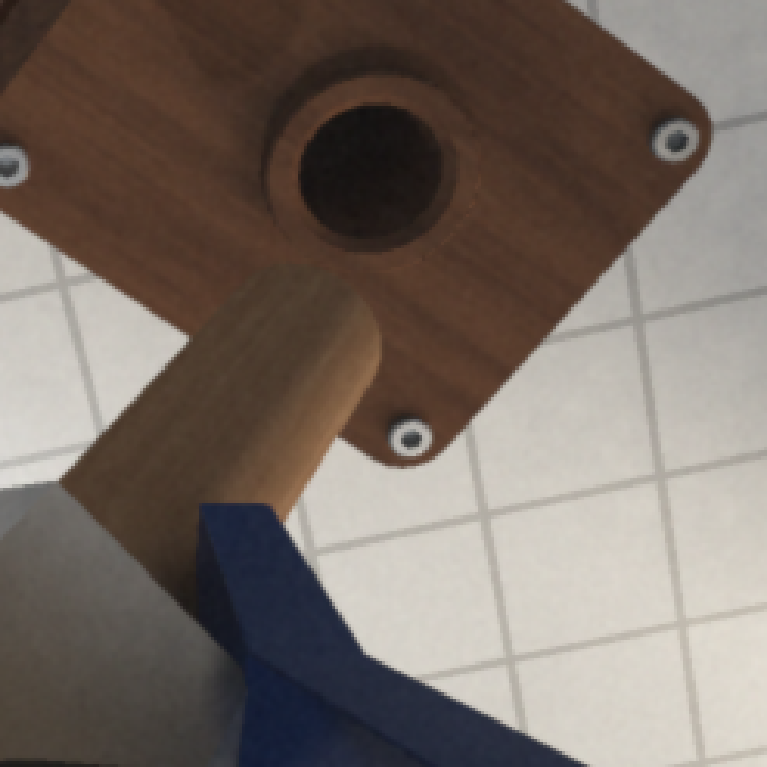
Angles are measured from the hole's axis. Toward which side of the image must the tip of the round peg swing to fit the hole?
Left
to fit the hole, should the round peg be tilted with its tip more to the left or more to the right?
left
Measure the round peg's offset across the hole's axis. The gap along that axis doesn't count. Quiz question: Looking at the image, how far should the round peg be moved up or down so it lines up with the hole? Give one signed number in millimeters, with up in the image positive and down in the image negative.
+8 mm
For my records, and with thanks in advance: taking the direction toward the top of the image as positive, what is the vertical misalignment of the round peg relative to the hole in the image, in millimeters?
-8 mm
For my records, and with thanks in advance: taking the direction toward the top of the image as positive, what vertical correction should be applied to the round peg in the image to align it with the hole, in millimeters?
+8 mm
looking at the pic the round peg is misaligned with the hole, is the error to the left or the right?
to the left
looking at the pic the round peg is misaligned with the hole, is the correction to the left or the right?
to the right
